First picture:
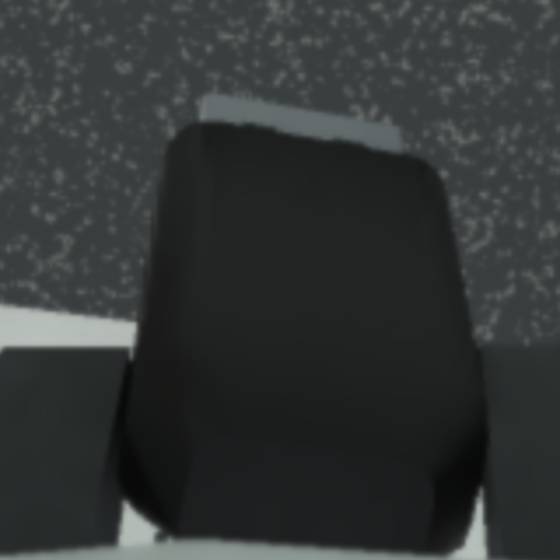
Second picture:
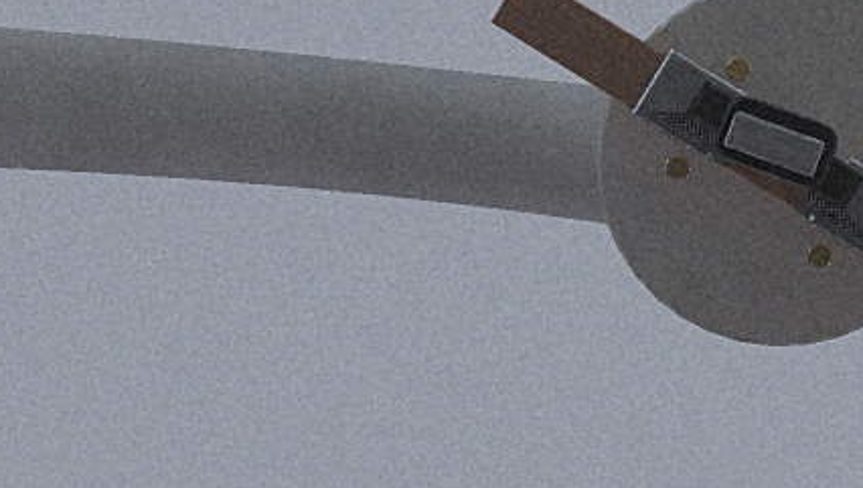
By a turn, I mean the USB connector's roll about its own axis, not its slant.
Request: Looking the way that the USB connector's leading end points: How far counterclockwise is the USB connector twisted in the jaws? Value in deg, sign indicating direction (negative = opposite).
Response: -11.3
